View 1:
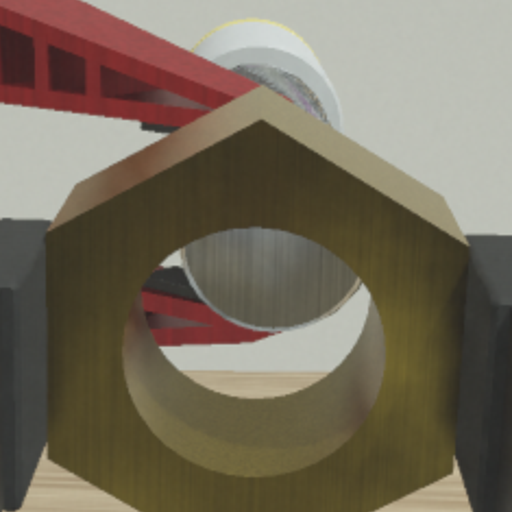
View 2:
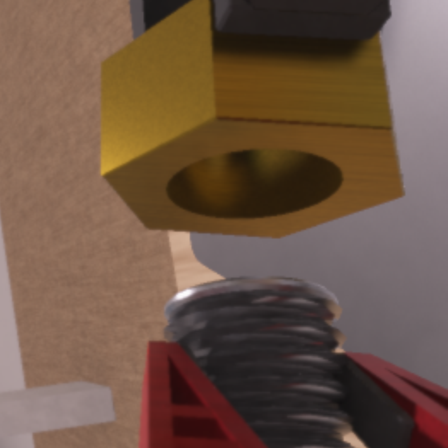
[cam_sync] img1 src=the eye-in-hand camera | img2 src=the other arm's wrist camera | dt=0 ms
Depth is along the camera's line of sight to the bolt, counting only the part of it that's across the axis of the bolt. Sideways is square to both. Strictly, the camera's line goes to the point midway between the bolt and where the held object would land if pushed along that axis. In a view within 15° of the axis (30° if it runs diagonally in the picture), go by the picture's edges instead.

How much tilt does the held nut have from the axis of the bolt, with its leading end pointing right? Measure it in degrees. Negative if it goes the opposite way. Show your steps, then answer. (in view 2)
Leading end at (251, 186)
20 mm back along its center line: (243, 72)
If it were straight, that would be at (239, 74)
The difference has a component of 4.4 px right
At about 6.86 px/mm, that's 4.4 / 6.86 = 0.6 mm
Its tail end leans asin(0.6 / 20) = 2° that way, so its leading end points left
Answer: -2
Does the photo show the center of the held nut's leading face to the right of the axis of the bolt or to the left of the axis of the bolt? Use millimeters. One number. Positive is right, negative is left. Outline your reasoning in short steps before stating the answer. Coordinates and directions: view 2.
Leading end at (251, 186), bolt at (247, 303)
Gap along the axis ≈ 17.5 mm
Pushed straight on, it lands at (263, 297)
Its miss has a component of 17.0 px right
Scale that way ≈ 7.6 px/mm
Offset = 17.0 / 7.6 = 2.2 mm
Answer: 2.2
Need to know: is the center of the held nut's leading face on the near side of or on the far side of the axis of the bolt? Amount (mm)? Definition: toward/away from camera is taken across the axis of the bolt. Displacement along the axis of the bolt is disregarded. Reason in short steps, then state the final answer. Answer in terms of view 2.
View 2: leading end at (251, 186), bolt at (247, 303)
View 1: leading end at (255, 291), bolt at (275, 240)
Let g be the gap along the axis, d the offset away from view 2's camera, and s the offset to the right in view 2
s ≈ 2.2 mm
In view 2 it looks 17.3 mm out along the axis: 0.94 g - 0.33 d = 17.3
In view 1 it looks -3.0 mm across the axis (right is positive): 0.85 d - 0.53 s = -3.0
Solving: g = 17.6 mm, d = -2.2 mm
Answer: 2.2 mm to the near side
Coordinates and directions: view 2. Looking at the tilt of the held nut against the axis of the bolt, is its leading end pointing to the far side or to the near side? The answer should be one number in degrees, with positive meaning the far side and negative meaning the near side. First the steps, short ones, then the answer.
Leading end at (251, 186)
20 mm back along its center line: (243, 72)
If it were straight, that would be at (239, 74)
The difference has a component of 1.7 px to the near side
At about 3.49 px/mm, that's 1.7 / 3.49 = 0.5 mm
Its tail end leans asin(0.5 / 20) = 1° that way, so its leading end points to the far side
Answer: 1
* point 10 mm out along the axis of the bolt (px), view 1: (279, 261)
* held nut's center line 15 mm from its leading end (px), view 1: (254, 336)
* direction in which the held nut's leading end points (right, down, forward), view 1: [0.02, -0.25, 0.97]
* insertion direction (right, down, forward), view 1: [-0.02, -0.23, 0.97]
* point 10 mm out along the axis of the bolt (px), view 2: (241, 239)
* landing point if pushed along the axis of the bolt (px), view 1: (252, 251)
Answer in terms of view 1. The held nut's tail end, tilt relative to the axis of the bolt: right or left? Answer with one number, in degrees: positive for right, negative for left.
-2
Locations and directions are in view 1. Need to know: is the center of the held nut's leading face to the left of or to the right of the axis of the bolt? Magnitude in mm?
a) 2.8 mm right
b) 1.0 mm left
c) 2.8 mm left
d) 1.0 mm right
c
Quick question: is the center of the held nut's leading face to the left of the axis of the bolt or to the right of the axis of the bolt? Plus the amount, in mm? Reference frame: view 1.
2.8 mm left
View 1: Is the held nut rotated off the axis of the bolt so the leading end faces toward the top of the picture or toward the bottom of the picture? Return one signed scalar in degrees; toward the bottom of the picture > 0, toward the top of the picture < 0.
-1
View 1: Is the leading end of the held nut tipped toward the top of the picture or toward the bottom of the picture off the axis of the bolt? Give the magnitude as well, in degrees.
1° up
